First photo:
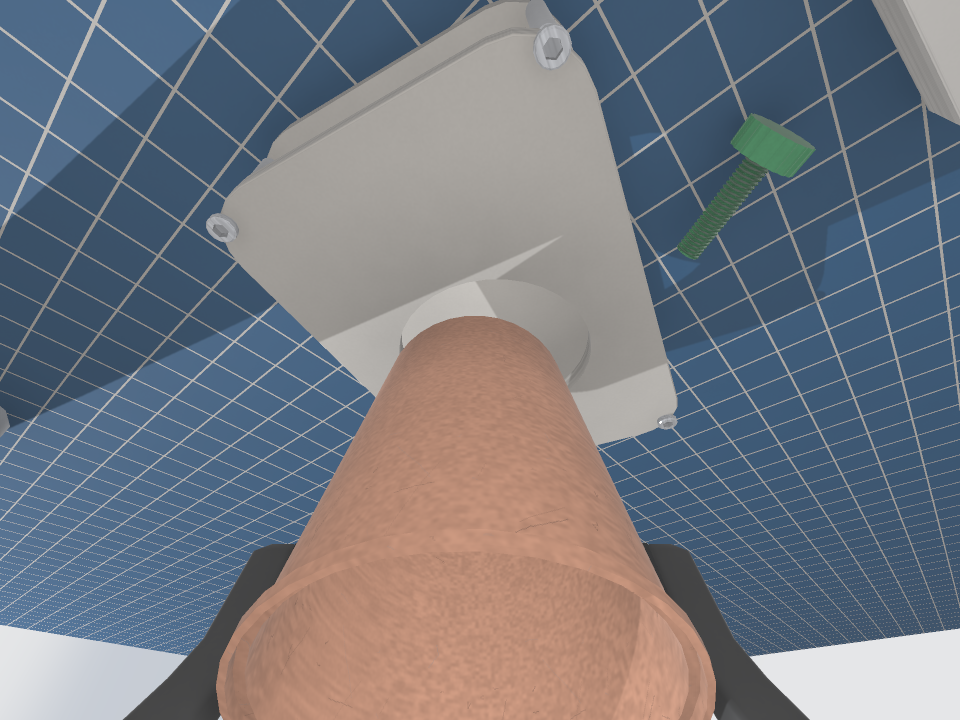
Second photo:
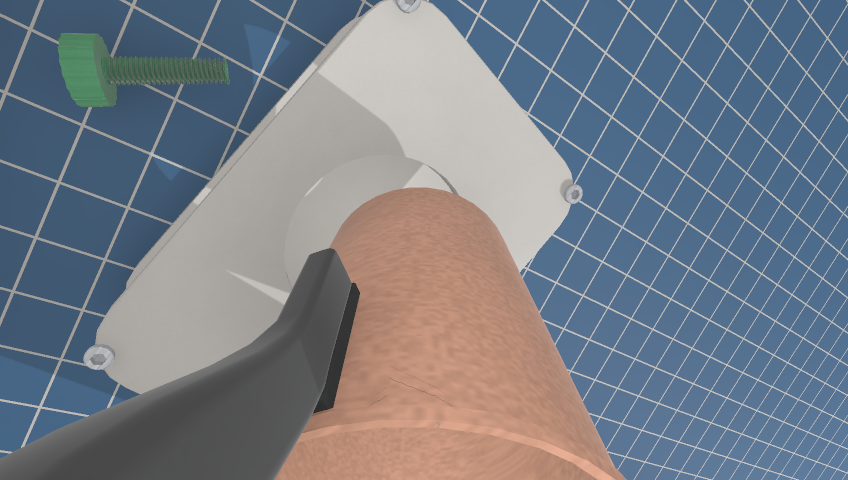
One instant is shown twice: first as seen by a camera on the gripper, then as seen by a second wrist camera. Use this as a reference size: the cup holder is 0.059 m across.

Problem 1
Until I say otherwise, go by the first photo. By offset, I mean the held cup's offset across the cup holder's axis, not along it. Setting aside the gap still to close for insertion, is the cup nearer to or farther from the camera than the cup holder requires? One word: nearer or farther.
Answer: farther

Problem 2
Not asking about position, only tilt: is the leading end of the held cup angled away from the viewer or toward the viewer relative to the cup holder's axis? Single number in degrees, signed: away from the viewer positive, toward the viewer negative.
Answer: 21.3

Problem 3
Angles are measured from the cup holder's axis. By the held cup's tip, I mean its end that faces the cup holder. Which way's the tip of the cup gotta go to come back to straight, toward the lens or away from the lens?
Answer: Toward
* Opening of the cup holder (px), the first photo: [495, 357]
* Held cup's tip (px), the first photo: [475, 398]
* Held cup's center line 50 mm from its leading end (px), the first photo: [472, 522]
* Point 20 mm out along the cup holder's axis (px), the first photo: [496, 408]
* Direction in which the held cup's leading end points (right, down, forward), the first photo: [0.00, -0.43, 0.90]
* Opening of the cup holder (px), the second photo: [383, 251]
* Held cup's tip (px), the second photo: [418, 273]
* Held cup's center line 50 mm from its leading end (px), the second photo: [416, 399]
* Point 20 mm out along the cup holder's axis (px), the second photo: [403, 274]
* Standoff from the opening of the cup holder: 12.0 mm
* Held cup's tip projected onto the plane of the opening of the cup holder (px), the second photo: [406, 259]
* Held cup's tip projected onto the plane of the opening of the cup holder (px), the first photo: [476, 369]

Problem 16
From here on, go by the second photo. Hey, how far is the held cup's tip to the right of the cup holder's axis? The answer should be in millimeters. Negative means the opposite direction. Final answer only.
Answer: 7.2

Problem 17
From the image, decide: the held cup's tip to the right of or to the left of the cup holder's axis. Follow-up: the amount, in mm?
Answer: Right, 7.2 mm
